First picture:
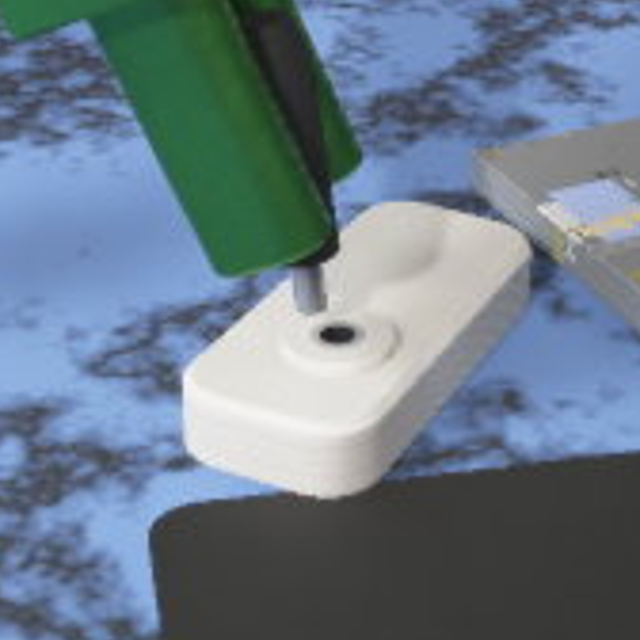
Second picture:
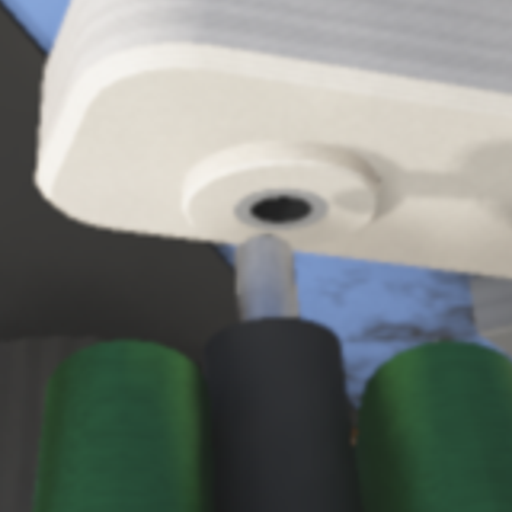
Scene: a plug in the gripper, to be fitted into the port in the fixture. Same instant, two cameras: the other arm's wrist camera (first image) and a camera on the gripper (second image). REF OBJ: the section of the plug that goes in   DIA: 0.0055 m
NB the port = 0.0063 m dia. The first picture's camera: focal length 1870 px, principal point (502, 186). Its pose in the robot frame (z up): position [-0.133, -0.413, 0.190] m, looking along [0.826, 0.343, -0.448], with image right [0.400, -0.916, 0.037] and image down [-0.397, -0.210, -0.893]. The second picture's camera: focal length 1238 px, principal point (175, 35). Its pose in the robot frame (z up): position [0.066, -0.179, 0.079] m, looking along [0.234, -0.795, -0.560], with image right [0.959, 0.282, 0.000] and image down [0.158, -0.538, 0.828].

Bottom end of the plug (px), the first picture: (312, 310)
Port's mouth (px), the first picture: (338, 334)
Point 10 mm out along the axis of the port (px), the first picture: (338, 283)
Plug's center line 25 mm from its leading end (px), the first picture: (291, 175)
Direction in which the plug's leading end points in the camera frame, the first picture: [0.10, 0.91, 0.41]
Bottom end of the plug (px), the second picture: (263, 244)
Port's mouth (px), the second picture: (281, 209)
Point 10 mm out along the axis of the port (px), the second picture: (286, 304)
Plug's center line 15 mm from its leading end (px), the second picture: (276, 393)
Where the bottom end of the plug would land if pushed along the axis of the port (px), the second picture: (261, 191)
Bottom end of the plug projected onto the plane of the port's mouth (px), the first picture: (313, 339)
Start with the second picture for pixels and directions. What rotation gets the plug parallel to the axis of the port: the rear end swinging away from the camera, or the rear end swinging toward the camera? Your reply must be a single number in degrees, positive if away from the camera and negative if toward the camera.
+8
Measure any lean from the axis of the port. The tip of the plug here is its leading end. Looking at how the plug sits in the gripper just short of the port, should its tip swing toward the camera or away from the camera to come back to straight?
Its tip should swing 8° toward the camera.
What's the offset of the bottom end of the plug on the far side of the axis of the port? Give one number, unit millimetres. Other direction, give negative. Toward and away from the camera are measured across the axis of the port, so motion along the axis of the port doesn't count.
-4.0
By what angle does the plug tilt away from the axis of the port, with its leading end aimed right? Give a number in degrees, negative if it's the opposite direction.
-2
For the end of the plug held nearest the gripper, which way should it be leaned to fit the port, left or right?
left
